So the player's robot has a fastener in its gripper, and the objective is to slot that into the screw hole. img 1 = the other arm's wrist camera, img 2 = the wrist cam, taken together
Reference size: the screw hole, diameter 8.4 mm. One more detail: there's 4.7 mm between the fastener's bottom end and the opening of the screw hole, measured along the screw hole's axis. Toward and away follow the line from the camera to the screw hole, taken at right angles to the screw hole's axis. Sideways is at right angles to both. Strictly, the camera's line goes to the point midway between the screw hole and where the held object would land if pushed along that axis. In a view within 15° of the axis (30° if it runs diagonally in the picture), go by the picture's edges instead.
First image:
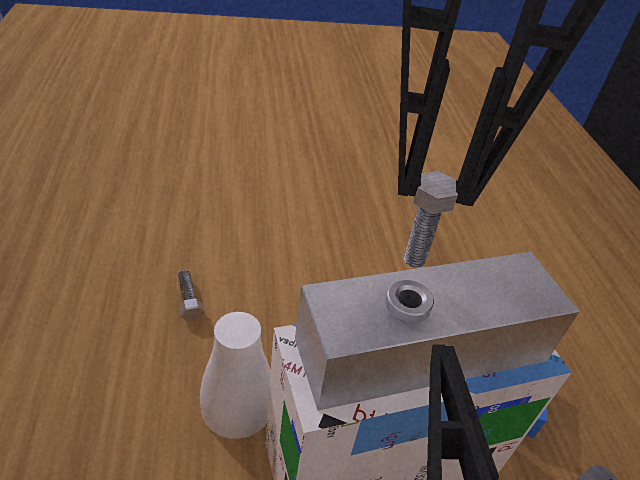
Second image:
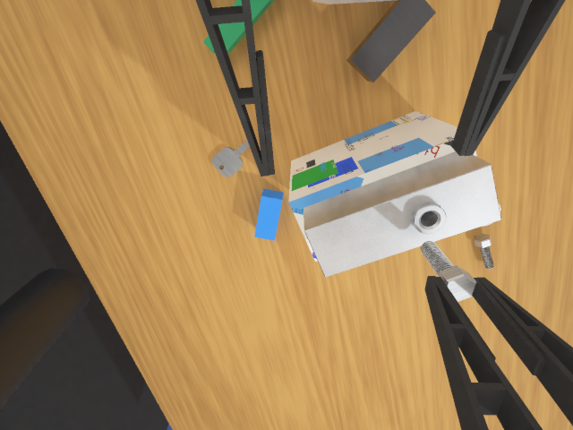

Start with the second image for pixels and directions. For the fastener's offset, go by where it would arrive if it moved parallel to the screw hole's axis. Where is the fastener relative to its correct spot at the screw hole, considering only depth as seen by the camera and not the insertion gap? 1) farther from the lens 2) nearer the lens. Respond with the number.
1
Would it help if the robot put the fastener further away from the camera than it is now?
No
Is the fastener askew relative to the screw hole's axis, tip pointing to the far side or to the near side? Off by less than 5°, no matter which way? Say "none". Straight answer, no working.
none
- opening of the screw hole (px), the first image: x=410, y=296
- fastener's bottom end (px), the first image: x=414, y=260
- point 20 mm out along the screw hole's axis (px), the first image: x=424, y=254
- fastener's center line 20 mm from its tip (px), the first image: x=427, y=218
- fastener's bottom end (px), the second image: x=428, y=247
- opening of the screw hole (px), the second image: x=429, y=220
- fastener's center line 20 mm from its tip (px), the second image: x=444, y=269
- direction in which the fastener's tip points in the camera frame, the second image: [0.02, -0.38, 0.92]
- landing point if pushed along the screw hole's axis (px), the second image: x=424, y=242
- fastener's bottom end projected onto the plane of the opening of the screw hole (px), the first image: x=411, y=270
